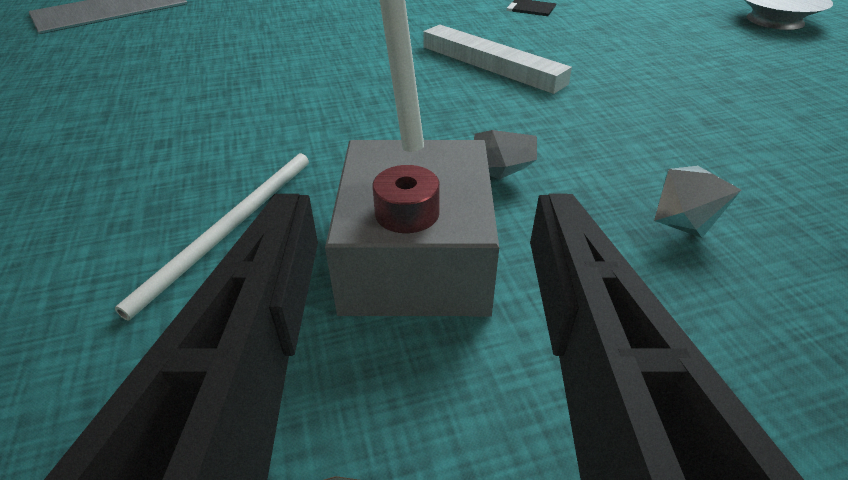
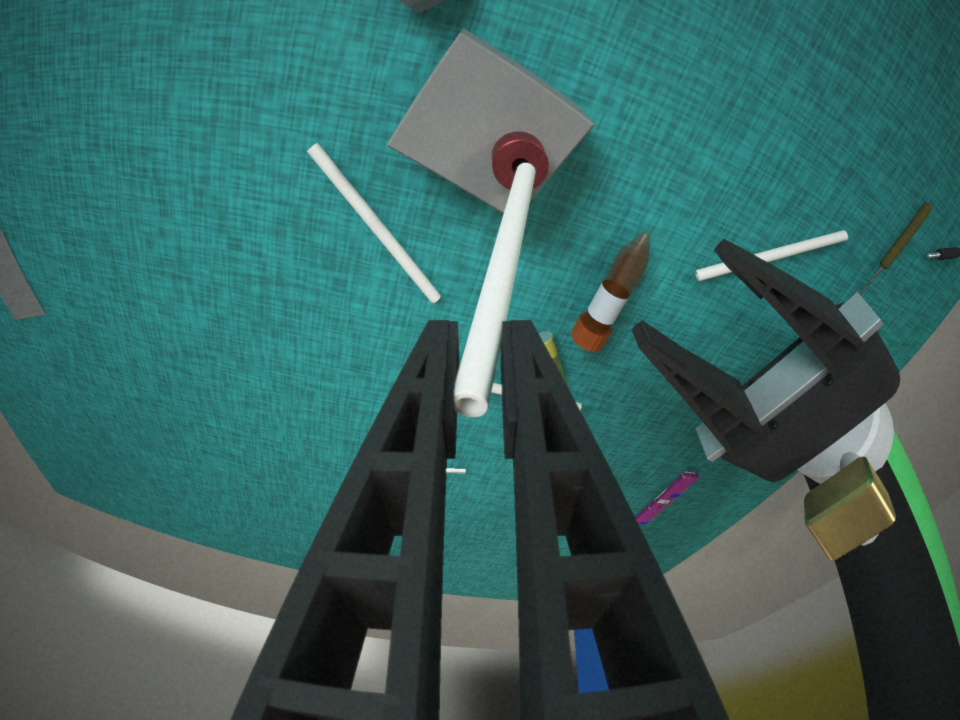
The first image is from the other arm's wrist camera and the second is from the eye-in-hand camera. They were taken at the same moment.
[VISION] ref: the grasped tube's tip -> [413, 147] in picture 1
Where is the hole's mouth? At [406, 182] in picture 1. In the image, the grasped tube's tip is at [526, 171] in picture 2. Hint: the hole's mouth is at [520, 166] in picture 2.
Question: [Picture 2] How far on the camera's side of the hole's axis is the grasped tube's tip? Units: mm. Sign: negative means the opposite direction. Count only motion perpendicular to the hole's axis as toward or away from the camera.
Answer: 2.2
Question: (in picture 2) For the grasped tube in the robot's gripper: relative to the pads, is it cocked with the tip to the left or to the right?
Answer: Right
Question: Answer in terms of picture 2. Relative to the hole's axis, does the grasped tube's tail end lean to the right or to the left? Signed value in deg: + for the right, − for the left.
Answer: -10
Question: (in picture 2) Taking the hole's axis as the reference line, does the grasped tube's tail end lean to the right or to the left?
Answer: Left
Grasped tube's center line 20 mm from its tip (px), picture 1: [403, 79]
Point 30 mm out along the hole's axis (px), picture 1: [402, 91]
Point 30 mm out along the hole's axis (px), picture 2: [527, 198]
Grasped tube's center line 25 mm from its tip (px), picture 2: [518, 201]
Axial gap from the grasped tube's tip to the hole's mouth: 12.3 mm
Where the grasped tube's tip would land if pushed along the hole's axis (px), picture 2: [523, 160]
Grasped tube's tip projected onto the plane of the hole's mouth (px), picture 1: [414, 181]
